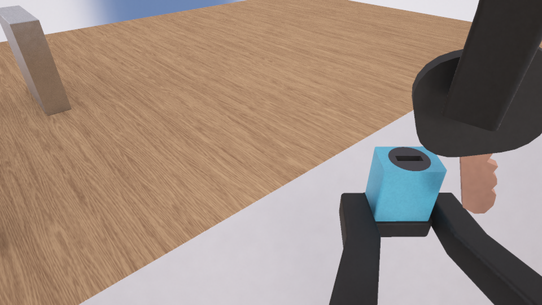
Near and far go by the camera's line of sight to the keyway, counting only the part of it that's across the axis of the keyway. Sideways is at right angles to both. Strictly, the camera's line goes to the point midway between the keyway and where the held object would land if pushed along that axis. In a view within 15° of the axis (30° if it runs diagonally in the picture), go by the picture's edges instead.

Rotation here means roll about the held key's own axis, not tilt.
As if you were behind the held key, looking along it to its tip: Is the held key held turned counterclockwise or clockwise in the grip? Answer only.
Counterclockwise
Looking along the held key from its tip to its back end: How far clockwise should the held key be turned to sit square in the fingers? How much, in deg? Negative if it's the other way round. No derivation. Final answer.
-22
